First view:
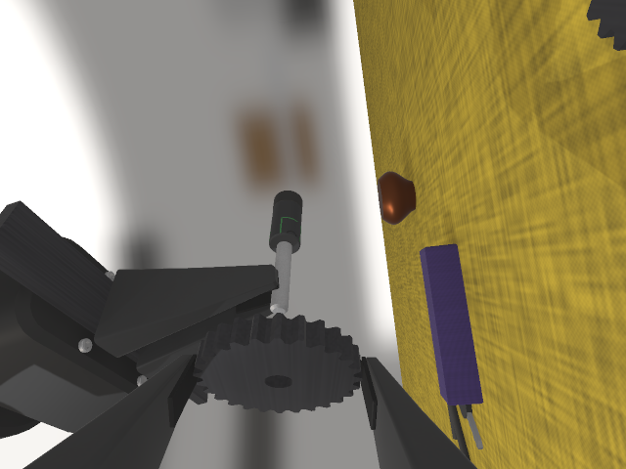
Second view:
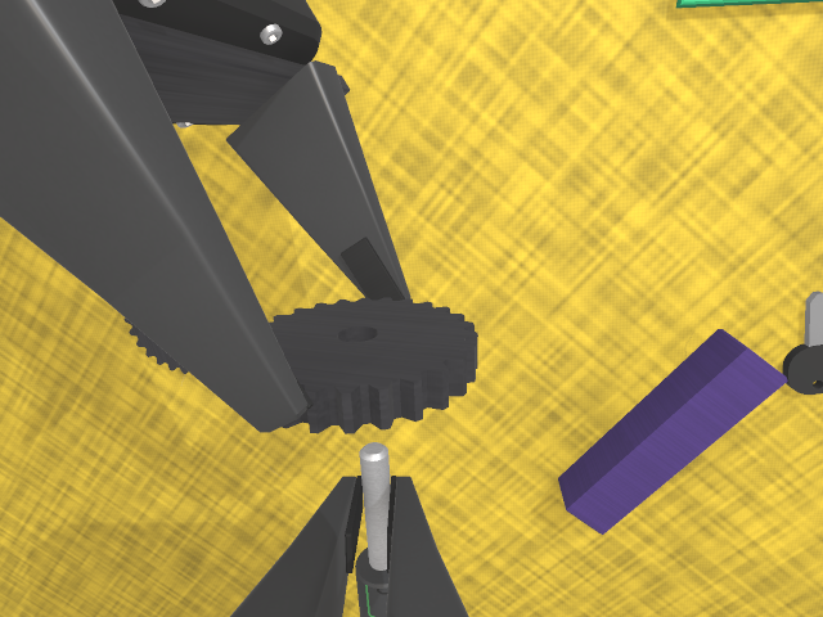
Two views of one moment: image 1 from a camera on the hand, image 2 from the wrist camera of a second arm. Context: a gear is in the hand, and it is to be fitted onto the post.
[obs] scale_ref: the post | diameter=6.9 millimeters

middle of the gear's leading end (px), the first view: (280, 358)
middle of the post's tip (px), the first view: (278, 311)
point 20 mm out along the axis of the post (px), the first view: (274, 360)
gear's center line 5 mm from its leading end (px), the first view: (279, 372)
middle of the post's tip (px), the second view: (373, 448)
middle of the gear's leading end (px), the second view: (360, 366)
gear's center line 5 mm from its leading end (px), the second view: (358, 346)
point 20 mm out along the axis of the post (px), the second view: (367, 372)
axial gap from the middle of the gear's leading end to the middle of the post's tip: 20 mm
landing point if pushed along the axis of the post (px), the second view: (366, 441)
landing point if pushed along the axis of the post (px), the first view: (284, 307)
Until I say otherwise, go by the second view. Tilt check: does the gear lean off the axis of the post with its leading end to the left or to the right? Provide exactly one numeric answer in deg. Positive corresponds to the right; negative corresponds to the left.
0.0
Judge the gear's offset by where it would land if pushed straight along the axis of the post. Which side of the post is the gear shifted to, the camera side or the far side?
The far side, 3 mm.
